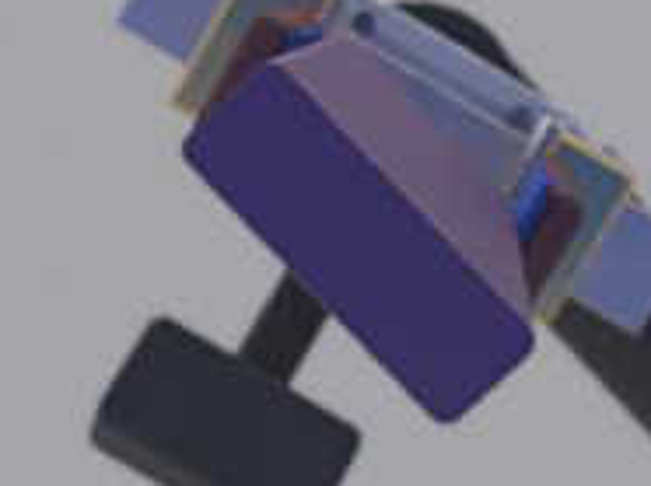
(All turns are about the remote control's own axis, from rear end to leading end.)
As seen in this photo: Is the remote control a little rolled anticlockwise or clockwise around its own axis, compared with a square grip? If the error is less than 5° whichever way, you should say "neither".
clockwise
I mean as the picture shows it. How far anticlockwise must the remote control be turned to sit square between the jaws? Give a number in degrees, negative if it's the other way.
15.9
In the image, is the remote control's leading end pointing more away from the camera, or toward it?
toward
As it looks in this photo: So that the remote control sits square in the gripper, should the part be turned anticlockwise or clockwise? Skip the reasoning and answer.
anticlockwise
